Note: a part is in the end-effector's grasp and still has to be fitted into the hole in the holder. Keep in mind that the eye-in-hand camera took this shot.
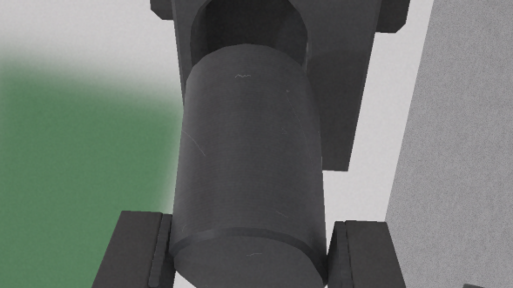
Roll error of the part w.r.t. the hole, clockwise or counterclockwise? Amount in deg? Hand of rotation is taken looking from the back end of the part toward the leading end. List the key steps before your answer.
Across its leading end, its midline runs from (205, 117) to (308, 91)
Matched to the hole, that would run from (200, 104) to (310, 105)
So it's rolled about 20° counterclockwise
So: Counterclockwise, 20 degrees
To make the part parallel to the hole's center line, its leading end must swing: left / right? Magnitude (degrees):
Right, 6 degrees
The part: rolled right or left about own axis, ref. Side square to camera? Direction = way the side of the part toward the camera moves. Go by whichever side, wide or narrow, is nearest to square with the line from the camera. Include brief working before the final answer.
Across its leading end, its midline runs from (205, 117) to (308, 91)
Square to the camera, that would run from (200, 103) to (310, 105)
So it's rolled about 21° left
So: Left
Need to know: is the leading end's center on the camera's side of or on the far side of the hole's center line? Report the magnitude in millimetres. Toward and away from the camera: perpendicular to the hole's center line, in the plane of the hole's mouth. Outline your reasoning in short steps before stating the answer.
Leading end at (255, 104), hole at (250, 66)
Gap along the axis ≈ 16.3 mm
Pushed straight in, it lands at (260, 73)
Its miss has a component of 4.8 px away from the camera
Scale that way ≈ 3.27 px/mm
Offset = 4.8 / 3.27 = 1.5 mm
So: Far side, 1.5 mm
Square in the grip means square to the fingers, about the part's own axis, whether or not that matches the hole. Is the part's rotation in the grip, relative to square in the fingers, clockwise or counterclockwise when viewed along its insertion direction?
Counterclockwise
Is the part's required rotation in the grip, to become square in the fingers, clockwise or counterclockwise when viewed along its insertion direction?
Clockwise
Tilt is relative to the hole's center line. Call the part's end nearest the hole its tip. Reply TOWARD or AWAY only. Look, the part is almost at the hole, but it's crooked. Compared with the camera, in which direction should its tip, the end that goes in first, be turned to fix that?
AWAY
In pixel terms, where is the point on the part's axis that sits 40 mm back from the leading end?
(252, 238)
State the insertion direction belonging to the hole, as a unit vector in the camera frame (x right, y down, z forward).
[0.10, -0.75, 0.66]
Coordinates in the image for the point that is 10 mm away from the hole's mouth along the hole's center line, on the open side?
(247, 85)
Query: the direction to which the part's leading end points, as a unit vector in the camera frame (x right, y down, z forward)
[0.02, -0.90, 0.44]
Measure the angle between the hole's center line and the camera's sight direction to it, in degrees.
29 degrees
